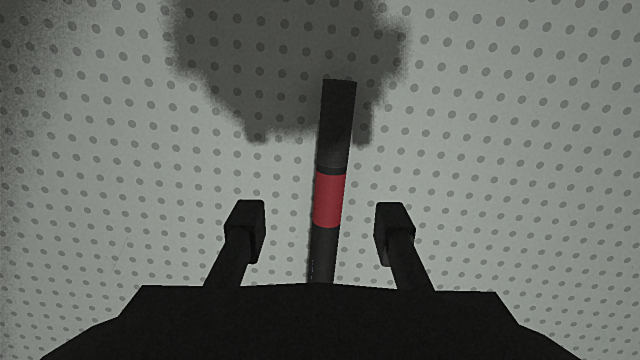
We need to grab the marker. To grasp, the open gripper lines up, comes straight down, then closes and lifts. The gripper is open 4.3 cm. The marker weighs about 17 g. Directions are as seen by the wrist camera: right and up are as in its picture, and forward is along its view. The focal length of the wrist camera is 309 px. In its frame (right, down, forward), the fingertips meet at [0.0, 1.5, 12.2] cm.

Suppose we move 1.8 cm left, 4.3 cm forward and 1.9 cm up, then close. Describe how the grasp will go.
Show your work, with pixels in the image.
Open fingertips: [246, 173] and [327, 174]
Their height above the table: 0.5 cm
Way in: a finger hits the marker at [329, 196].
Answer: A finger hits the marker on the way in.

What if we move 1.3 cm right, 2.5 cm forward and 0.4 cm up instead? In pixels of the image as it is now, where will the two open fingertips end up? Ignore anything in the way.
[301, 204] and [391, 205]

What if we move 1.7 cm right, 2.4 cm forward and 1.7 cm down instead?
[309, 247] and [400, 249]

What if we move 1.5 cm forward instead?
[271, 213] and [368, 215]

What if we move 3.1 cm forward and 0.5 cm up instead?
[276, 201] and [363, 202]
